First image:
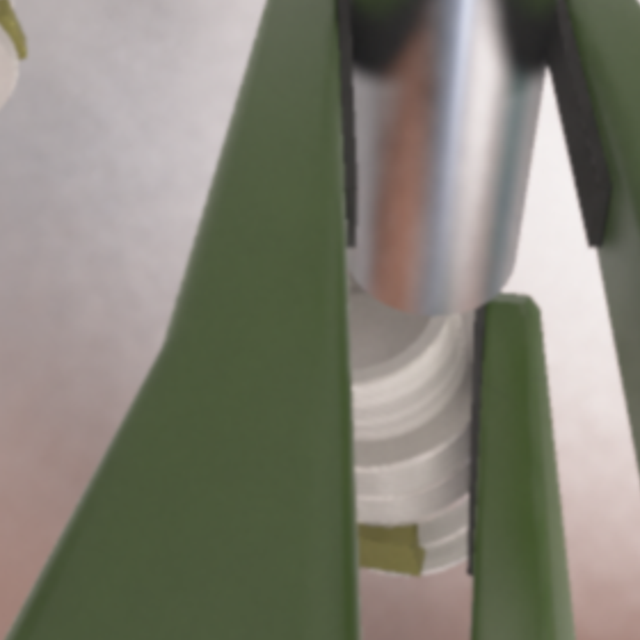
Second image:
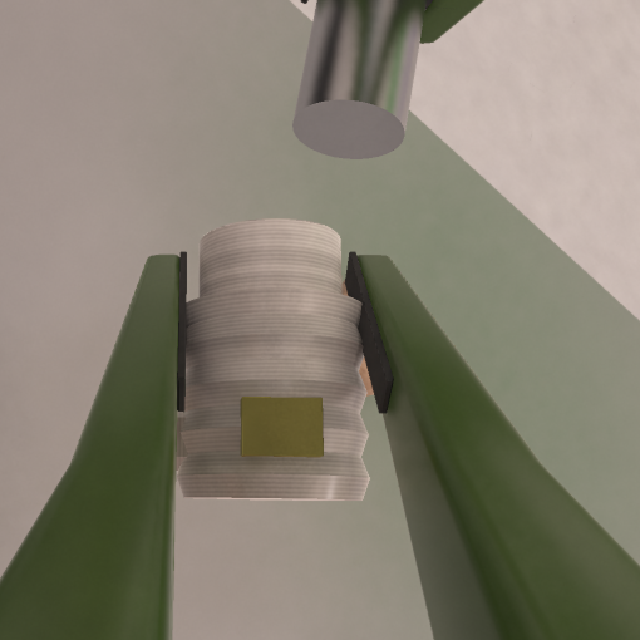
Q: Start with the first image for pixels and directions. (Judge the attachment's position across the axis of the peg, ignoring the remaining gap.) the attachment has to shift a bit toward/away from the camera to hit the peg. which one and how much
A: toward, 6 mm
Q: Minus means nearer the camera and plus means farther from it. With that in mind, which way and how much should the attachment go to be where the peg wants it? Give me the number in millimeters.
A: -6 mm
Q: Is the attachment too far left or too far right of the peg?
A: left
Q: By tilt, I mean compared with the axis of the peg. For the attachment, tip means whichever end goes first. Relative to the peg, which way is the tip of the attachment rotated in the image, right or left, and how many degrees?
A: Left, 12 degrees
